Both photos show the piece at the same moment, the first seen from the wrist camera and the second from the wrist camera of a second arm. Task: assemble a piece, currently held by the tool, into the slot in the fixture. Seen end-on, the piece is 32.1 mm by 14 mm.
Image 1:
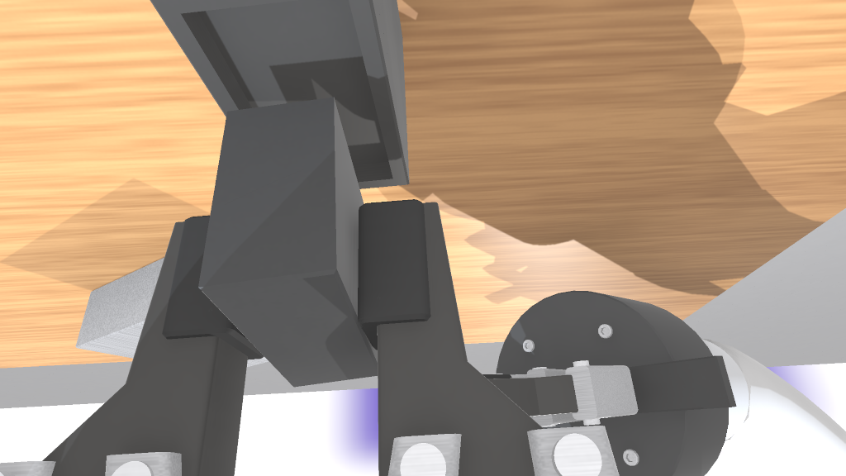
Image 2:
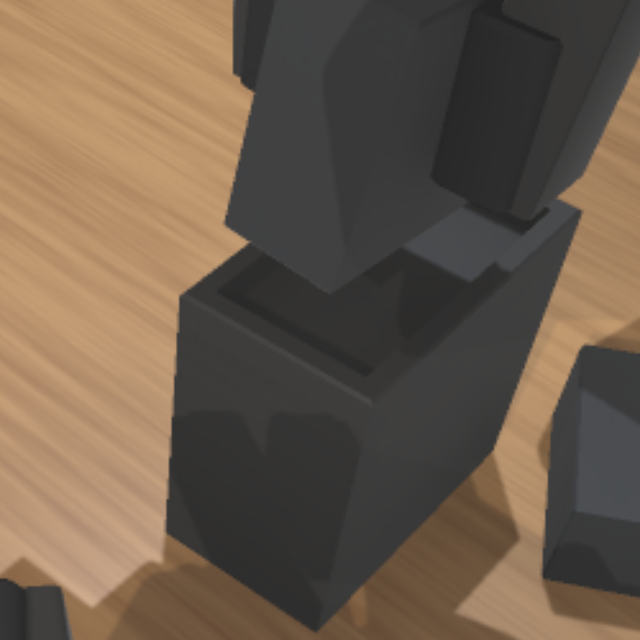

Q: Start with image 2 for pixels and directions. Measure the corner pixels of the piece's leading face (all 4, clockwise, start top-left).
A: [222, 227], [396, 127], [495, 185], [329, 297]

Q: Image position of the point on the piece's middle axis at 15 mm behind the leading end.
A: [411, 69]

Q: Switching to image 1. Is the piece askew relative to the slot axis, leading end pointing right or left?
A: left

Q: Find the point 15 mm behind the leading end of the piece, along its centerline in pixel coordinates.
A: [311, 263]

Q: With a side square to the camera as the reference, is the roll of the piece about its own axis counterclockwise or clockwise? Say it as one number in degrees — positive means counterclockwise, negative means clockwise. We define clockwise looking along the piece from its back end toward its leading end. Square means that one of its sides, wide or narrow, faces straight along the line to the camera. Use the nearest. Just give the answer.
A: +15

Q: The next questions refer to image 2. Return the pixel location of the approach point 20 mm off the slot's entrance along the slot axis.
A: [427, 83]

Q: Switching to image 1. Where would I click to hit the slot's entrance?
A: [309, 114]

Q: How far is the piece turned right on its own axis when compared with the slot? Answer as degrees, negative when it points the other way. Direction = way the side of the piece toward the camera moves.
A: +1

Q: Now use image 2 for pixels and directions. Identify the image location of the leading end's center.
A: [365, 205]

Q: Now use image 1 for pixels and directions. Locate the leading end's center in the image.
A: [312, 182]

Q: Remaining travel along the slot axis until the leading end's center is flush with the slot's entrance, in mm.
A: 8 mm

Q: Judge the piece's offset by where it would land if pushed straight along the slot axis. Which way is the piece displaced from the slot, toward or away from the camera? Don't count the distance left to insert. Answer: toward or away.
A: away

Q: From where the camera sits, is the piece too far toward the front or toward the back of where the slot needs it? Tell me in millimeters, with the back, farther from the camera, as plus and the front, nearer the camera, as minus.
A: +6 mm

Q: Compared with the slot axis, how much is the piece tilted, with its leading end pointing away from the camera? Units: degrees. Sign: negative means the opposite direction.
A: +7

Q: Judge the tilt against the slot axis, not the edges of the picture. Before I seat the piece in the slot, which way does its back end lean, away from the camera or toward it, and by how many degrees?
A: Toward the camera, by 7 degrees.

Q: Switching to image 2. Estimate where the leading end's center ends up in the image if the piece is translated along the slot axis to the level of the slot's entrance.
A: [352, 271]

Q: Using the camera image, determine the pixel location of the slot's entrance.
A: [388, 249]

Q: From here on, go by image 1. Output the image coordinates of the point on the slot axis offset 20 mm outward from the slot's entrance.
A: [301, 227]

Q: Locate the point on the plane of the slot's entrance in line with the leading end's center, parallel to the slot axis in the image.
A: [315, 139]

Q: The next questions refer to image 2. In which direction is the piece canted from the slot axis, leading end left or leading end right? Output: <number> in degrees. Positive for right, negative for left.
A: -6

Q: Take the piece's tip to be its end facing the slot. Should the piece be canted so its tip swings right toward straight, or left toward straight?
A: Right
